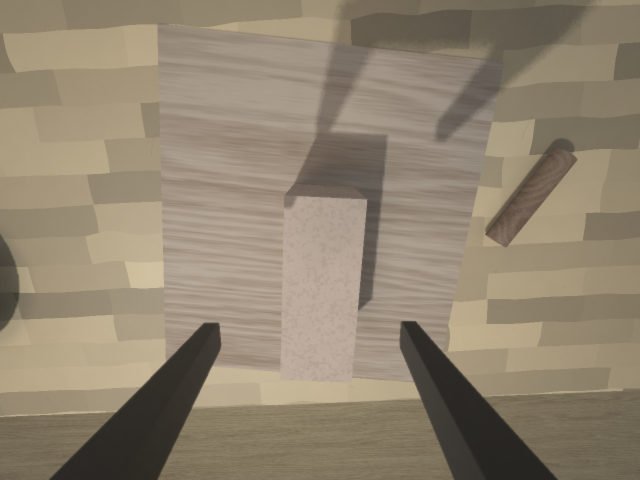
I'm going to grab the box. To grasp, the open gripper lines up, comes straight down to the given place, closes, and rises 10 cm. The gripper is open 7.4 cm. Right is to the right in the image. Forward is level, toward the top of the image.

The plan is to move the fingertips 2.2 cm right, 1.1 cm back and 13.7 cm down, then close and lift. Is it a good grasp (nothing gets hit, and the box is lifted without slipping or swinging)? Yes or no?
No

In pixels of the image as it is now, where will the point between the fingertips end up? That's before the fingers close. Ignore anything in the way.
[340, 258]

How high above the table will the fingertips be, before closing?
3.8 cm
